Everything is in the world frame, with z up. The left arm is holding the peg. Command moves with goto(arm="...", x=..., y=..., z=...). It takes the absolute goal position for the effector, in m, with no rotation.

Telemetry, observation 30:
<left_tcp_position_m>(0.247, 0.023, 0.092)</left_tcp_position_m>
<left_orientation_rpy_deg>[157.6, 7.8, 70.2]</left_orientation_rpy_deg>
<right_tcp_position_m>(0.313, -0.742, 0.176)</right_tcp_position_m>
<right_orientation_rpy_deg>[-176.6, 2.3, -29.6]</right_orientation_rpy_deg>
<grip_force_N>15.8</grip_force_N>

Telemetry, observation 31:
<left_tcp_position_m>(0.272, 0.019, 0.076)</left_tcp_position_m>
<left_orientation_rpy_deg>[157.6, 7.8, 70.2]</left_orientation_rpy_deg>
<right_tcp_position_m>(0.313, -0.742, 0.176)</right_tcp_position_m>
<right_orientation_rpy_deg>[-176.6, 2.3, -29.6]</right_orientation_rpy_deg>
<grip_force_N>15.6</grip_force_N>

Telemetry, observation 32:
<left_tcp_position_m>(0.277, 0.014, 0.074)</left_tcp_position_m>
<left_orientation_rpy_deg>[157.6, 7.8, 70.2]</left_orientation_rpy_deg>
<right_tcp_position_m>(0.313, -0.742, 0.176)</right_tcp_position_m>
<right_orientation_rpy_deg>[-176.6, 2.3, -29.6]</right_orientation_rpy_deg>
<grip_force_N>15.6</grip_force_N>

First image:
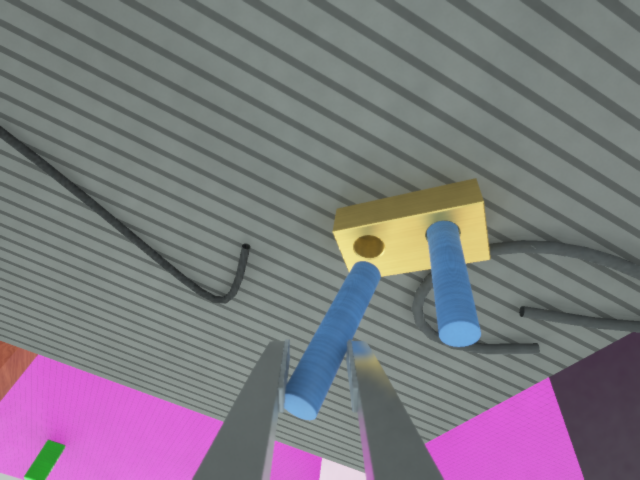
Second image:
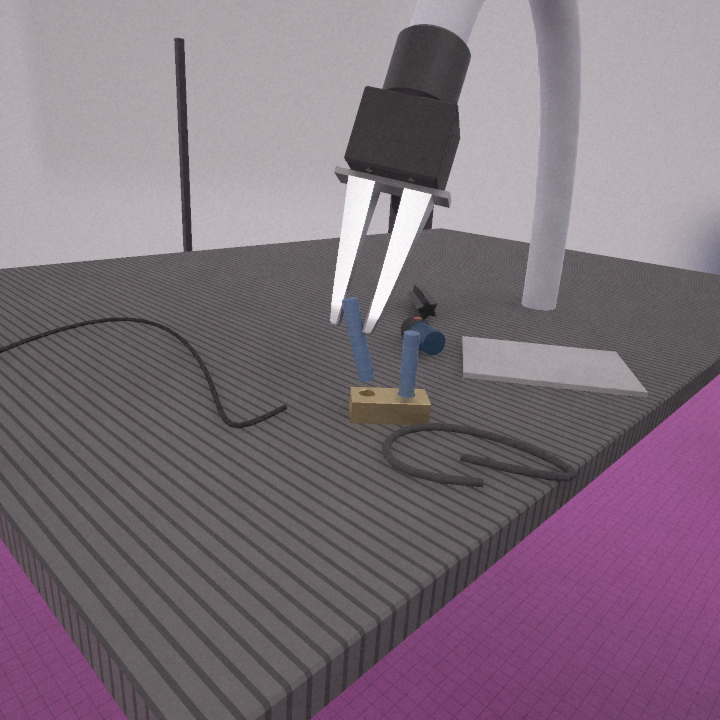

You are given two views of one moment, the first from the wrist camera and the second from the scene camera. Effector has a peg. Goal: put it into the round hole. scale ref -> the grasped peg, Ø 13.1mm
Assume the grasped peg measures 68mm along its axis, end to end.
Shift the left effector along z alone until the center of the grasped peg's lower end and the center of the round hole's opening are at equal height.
goto(arm="left", x=0.277, y=0.014, z=0.060)
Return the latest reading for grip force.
15.6 N
